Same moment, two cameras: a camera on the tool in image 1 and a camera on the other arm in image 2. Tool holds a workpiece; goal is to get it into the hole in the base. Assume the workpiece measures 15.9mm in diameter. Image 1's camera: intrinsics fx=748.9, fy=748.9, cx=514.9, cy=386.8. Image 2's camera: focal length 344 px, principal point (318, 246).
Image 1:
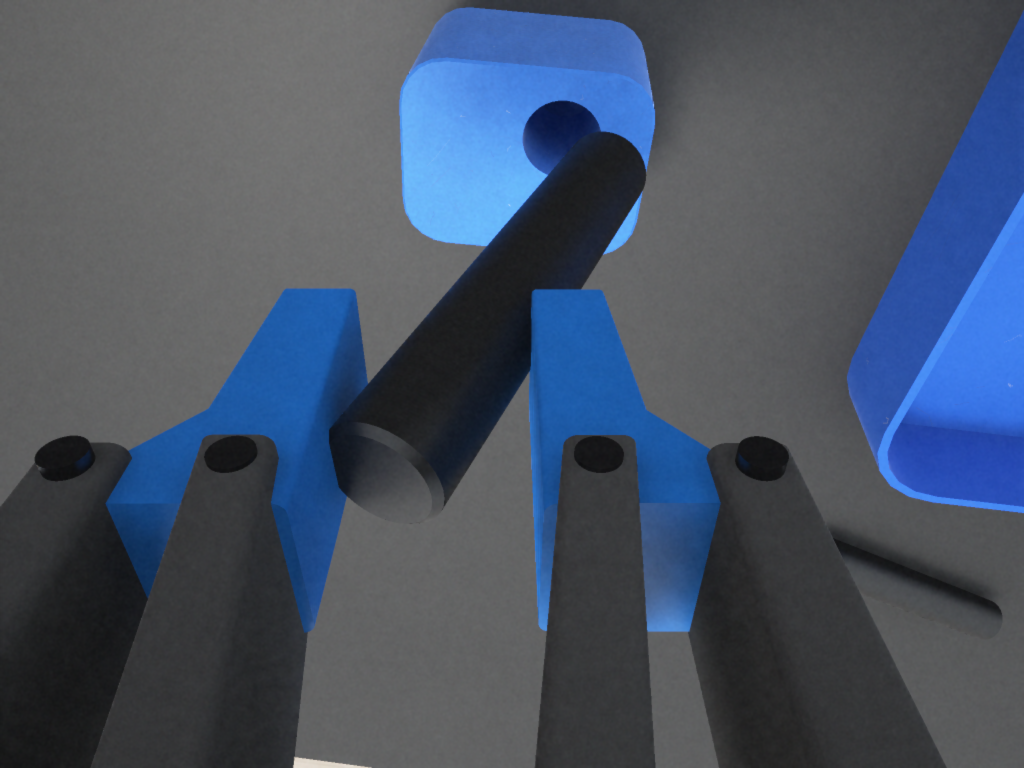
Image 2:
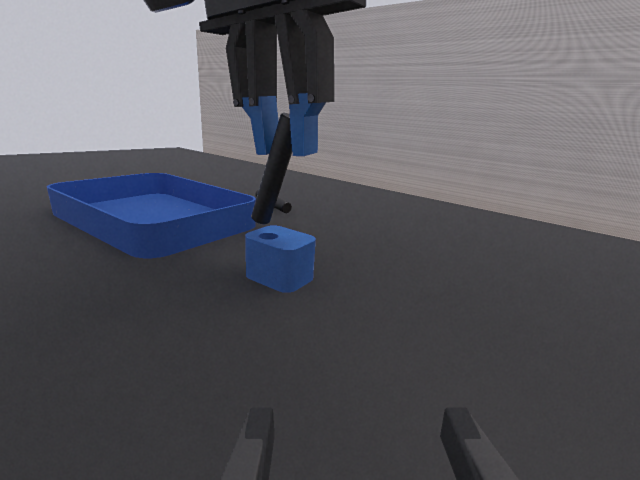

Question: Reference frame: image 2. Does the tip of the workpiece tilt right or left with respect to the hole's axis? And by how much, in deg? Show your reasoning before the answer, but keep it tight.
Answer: Tip at (260, 219)
50 mm back along its center line: (277, 163)
If it were straight, that would be at (260, 157)
The difference has a component of 17.1 px right
At about 1.33 px/mm, that's 17.1 / 1.33 = 12.9 mm
Its back end leans asin(12.9 / 50) = 15° that way, so its tip points left
Answer: Left, 15°
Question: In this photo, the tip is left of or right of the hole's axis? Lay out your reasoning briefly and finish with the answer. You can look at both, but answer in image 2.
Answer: Tip at (260, 219), hole at (268, 236)
Gap along the axis ≈ 12.0 mm
Pushed straight in, it lands at (260, 233)
Its miss has a component of 8.1 px left
Scale that way ≈ 1.22 px/mm
Offset = 8.1 / 1.22 = 6.6 mm
Answer: Left
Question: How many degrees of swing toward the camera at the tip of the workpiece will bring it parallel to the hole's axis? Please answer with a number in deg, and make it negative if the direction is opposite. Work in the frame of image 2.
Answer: +11
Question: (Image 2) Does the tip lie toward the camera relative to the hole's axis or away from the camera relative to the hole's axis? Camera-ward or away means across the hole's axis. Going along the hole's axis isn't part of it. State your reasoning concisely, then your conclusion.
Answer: Image 2: tip at (260, 219), hole at (268, 236)
Image 1: tip at (607, 170), hole at (561, 140)
Let g be the gap along the axis, d the offset away from image 2's camera, and s the offset to the right in image 2
s ≈ -6.6 mm
In image 2 it looks 13.4 mm out along the axis: 0.94 g + 0.35 d = 13.4
In image 1 it looks 9.1 mm across the axis (right is positive): 0.65 d - 0.76 s = 9.1
Solving: g = 11.9 mm, d = 6.3 mm
Answer: Away
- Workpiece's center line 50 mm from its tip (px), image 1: (503, 311)
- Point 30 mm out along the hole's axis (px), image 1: (556, 209)
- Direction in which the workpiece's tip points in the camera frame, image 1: [0.39, -0.61, 0.69]
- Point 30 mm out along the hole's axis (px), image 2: (268, 200)
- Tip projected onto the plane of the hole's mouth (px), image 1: (606, 144)
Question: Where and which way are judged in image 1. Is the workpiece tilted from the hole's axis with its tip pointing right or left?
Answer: Right
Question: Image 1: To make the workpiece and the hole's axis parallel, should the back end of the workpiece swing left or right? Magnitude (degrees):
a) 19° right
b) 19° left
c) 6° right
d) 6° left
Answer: a
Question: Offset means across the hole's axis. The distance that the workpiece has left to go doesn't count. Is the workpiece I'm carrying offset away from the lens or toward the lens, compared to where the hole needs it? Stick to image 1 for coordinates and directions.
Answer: It's offset away from the lens.
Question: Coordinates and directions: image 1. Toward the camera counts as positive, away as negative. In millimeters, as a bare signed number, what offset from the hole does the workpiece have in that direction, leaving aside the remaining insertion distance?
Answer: -1.1
